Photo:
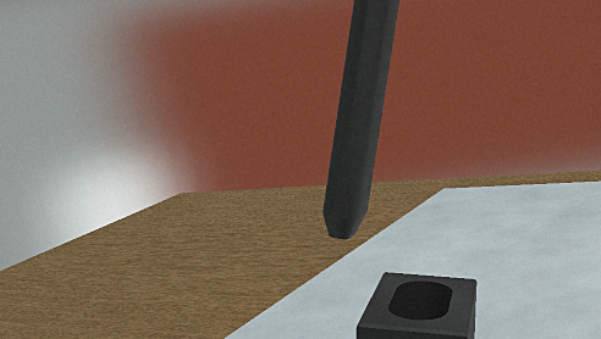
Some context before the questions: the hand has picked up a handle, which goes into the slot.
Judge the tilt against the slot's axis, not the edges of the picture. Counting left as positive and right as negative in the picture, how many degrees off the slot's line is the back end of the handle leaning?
-7.4°

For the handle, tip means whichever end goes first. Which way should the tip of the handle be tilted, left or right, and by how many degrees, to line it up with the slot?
Right, 7.4 degrees

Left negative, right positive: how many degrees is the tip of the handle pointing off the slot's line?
-7.4°

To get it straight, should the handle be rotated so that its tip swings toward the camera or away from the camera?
Away from the camera

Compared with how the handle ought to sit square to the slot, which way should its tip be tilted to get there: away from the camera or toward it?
Away from the camera

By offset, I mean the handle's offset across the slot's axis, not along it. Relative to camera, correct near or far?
Near

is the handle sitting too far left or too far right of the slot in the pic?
too far left

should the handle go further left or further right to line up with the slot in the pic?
further right

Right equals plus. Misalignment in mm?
-12.3 mm
